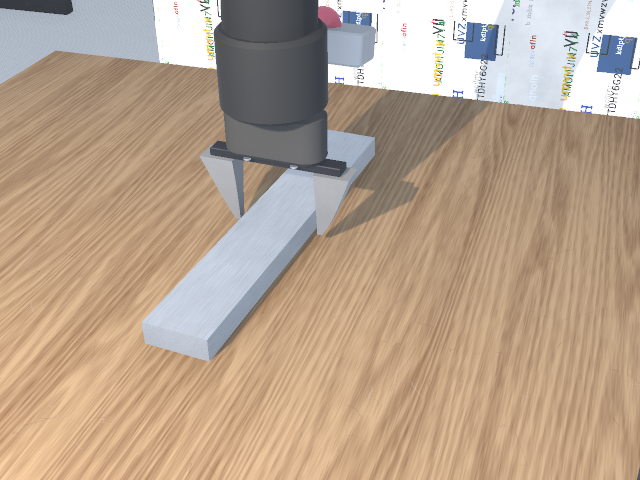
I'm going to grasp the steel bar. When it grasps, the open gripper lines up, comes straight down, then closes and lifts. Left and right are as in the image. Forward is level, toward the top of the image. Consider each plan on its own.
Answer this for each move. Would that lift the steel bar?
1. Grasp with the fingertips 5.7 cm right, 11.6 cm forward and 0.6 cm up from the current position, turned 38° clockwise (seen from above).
No
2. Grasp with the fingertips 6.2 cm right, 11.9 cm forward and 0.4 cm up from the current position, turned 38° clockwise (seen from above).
No
